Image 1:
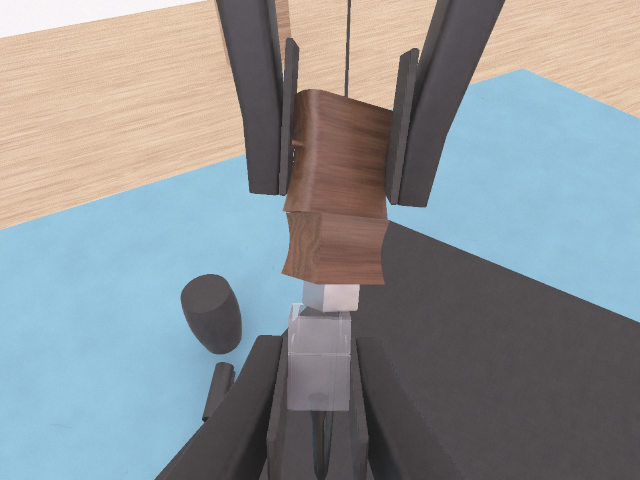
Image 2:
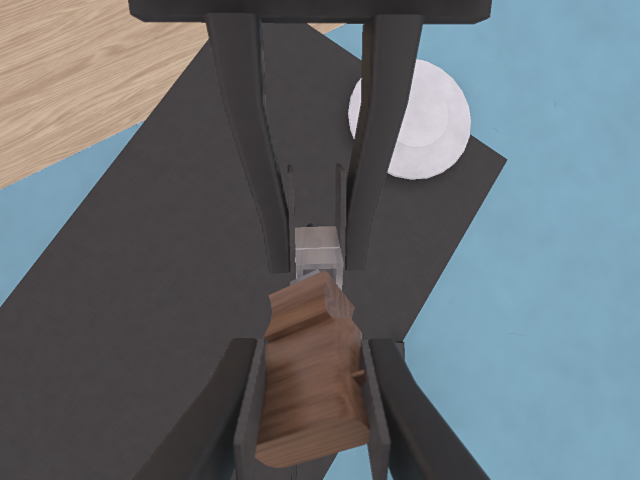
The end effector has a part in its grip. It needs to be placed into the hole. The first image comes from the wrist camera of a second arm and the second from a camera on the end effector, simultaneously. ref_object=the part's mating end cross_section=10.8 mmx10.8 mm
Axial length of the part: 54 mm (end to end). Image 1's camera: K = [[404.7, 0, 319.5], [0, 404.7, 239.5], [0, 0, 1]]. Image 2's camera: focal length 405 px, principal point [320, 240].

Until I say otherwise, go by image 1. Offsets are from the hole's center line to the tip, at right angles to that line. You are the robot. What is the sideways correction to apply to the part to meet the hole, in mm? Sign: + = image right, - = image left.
-2.4 mm
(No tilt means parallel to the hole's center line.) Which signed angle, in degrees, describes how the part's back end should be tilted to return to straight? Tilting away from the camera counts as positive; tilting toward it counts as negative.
-4°
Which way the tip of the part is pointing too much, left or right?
It points too much to the left.
